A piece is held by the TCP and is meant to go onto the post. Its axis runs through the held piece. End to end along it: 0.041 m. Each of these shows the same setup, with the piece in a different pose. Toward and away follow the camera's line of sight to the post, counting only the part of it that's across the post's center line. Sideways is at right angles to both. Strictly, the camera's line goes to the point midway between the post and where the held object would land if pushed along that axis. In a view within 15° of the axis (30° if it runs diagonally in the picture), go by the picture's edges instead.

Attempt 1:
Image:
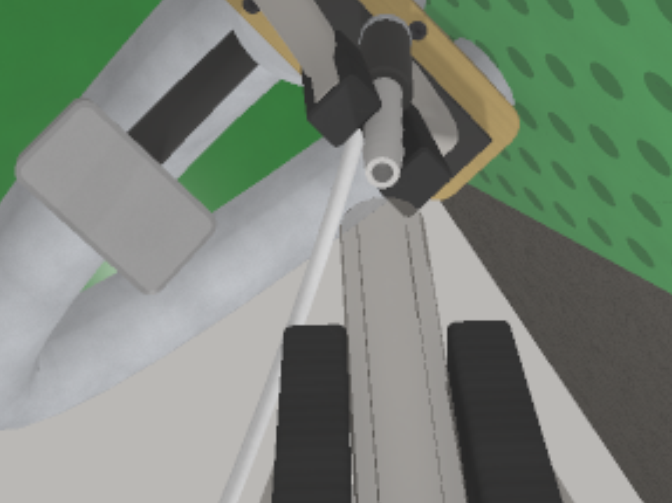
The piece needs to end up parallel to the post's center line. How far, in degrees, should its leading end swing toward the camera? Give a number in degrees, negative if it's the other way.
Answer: -16
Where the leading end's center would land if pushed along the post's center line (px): [382, 185]

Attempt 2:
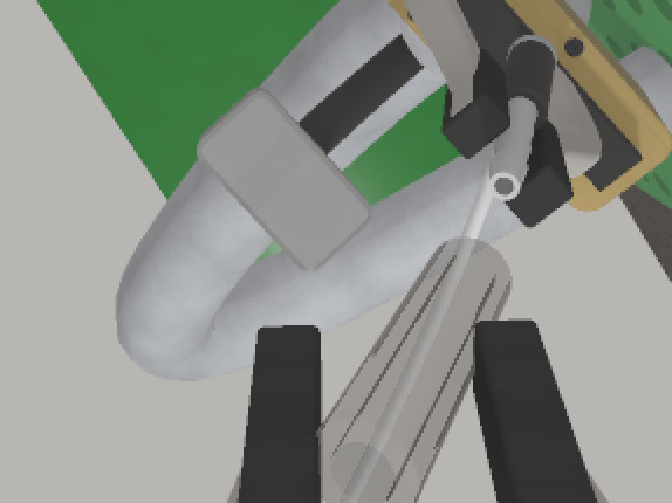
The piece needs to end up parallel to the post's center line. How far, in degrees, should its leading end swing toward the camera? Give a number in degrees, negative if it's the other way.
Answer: 4
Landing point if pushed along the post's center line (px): [492, 183]

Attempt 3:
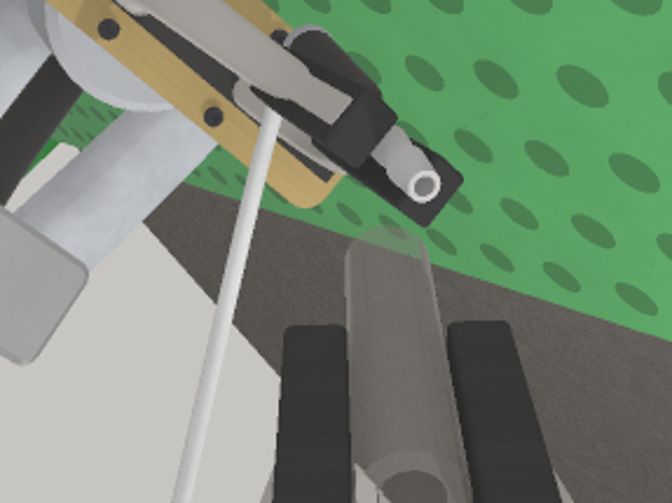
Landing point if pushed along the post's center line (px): [373, 242]

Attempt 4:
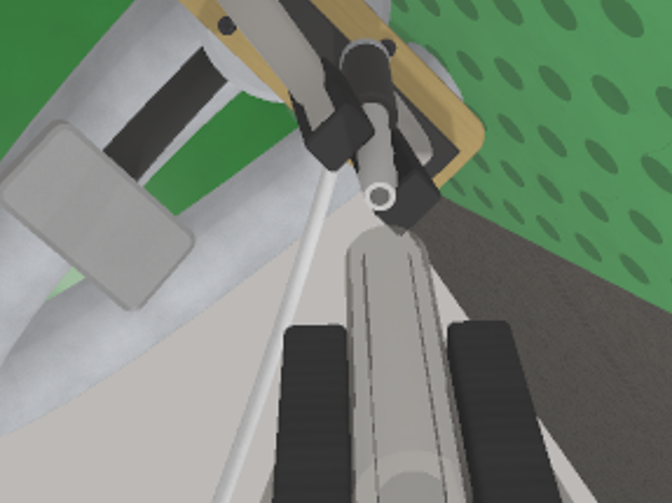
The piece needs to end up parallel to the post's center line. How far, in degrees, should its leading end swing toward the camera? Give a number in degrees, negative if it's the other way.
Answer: 0
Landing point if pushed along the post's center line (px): [379, 196]

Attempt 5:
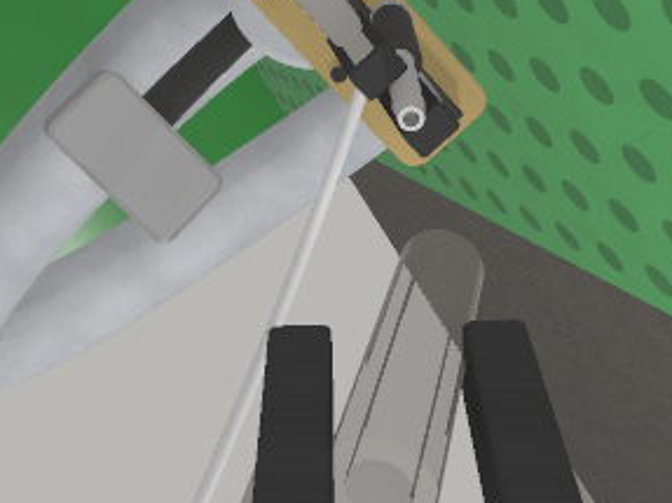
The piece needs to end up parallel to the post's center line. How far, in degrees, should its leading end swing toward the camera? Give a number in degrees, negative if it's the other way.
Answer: 4
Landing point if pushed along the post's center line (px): [411, 118]

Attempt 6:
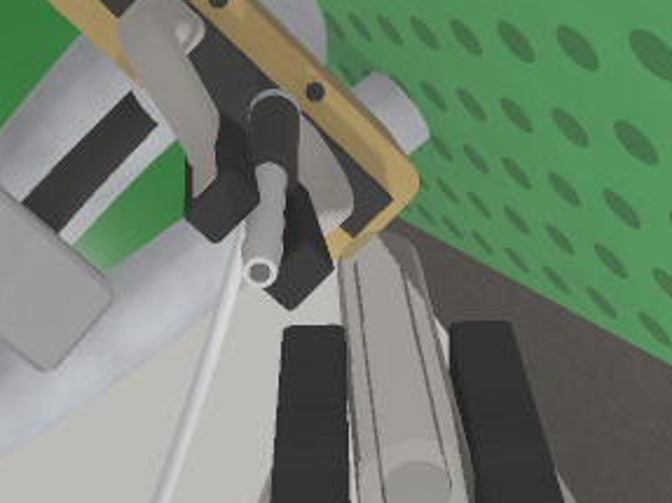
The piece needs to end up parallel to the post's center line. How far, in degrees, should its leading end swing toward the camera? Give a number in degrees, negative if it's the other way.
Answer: 1
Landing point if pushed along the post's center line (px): [375, 247]

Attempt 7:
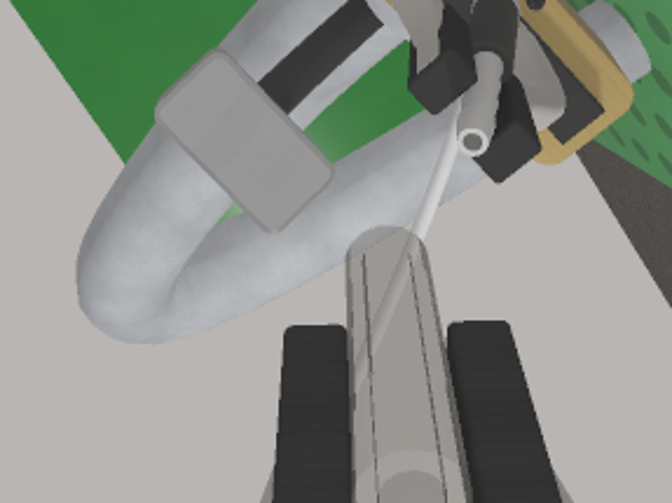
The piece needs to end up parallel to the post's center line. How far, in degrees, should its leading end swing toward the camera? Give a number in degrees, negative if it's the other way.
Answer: 5
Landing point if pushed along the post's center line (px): [413, 167]

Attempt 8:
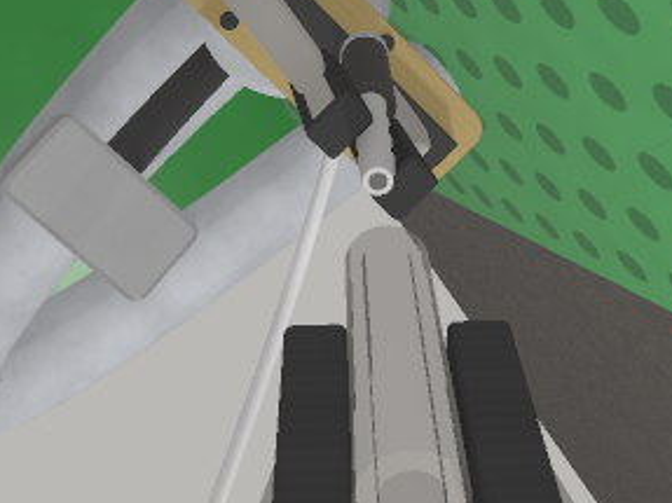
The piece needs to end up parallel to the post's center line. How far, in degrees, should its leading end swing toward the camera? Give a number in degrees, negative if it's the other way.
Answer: 0
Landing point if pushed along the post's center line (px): [378, 181]
